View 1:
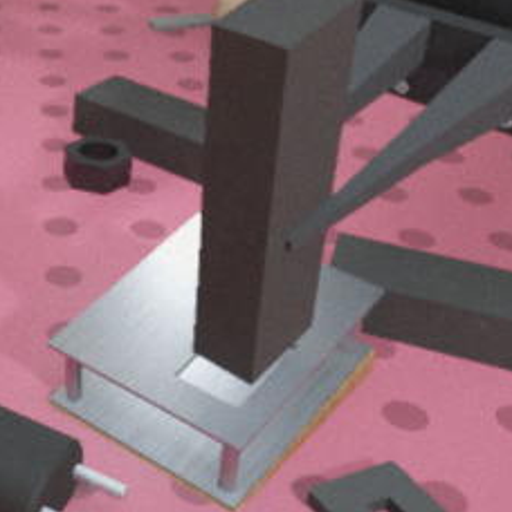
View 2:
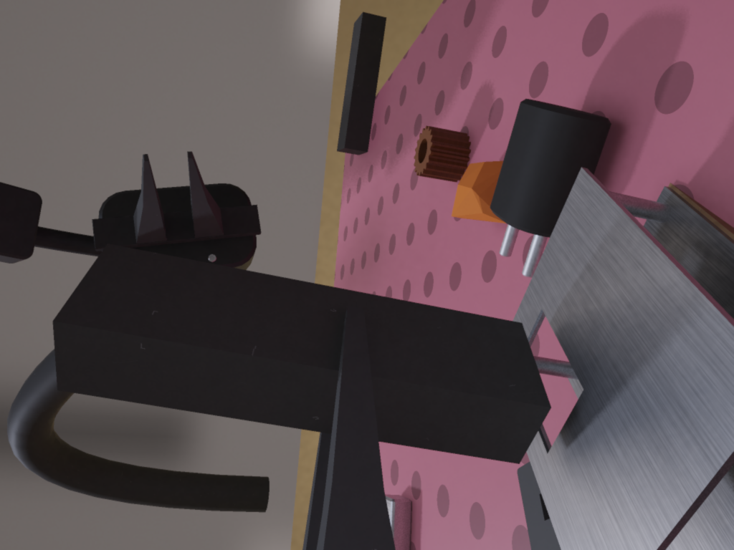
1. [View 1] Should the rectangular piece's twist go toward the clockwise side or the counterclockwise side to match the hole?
counterclockwise
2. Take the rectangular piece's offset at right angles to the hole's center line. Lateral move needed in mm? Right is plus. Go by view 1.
-4 mm
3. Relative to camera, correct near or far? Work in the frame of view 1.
Near
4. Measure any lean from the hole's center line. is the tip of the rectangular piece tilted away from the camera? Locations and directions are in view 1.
yes
